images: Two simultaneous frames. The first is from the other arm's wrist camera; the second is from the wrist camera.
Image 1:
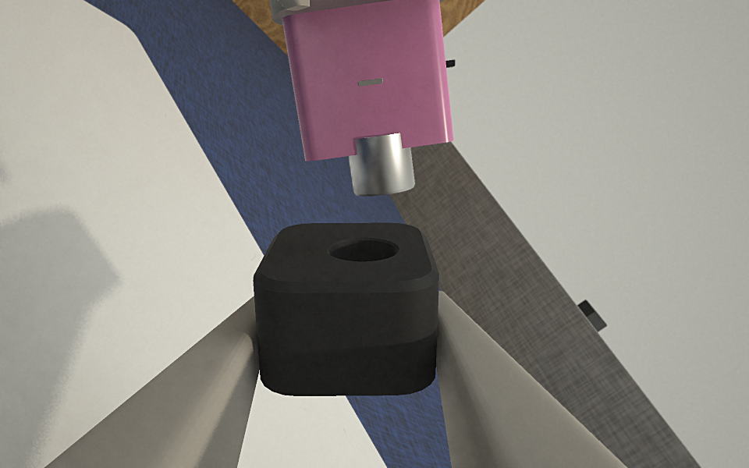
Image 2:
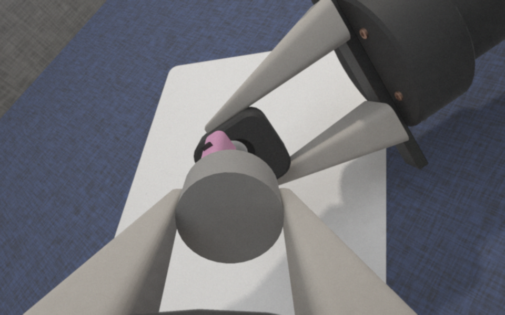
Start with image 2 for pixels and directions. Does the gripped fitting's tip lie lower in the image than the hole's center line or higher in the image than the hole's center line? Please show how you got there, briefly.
Tip at x=233, y=153, hole at x=240, y=154
Gap along the axis ≈ 12.5 mm
Pushed straight in, it lands at x=234, y=146
Its miss has a component of 7.4 px up in the image
Scale that way ≈ 2.06 px/mm
Offset = 7.4 / 2.06 = 3.6 mm
Answer: higher

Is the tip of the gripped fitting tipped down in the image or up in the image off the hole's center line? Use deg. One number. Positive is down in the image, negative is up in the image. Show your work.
Tip at x=233, y=153
50 mm back along its center line: x=230, y=217
If it were straight, that would be at x=229, y=194
The difference has a component of 24.0 px down in the image
At about 3.02 px/mm, that's 24.0 / 3.02 = 7.9 mm
Its rear end leans asin(7.9 / 50) = 9° that way, so its tip points up in the image
Answer: -9

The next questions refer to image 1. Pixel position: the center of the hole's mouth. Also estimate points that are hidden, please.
x=363, y=248

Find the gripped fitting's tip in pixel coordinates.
x=384, y=190

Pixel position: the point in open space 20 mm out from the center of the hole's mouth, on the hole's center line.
x=362, y=154

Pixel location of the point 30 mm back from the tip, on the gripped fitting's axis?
x=364, y=36

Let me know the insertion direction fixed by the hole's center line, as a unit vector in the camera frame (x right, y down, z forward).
[0.00, 0.95, 0.30]

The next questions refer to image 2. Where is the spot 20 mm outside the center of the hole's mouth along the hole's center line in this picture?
x=239, y=166

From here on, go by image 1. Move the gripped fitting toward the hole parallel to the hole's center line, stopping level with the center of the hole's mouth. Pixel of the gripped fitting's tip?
x=384, y=248

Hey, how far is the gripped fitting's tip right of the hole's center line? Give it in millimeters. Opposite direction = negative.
4.5
